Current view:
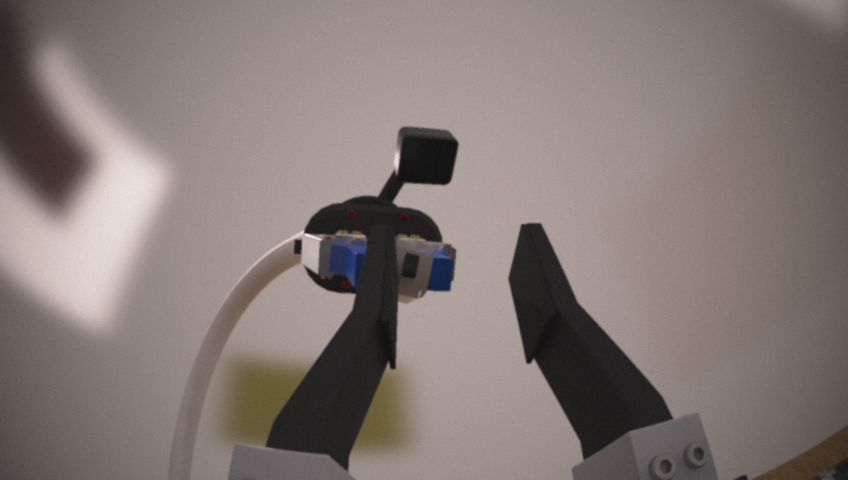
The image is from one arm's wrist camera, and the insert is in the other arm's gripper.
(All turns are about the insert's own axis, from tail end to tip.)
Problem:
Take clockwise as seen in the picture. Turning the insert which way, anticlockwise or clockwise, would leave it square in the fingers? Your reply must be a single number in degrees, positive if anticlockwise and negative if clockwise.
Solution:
11.9

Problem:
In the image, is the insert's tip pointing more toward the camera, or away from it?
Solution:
Toward

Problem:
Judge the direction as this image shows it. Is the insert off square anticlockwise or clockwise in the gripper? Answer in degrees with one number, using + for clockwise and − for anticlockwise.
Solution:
11.9

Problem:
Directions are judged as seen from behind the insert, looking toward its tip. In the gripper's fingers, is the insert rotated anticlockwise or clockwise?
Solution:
Anticlockwise

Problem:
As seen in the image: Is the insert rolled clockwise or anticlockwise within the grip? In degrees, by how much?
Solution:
Clockwise, 11.9°
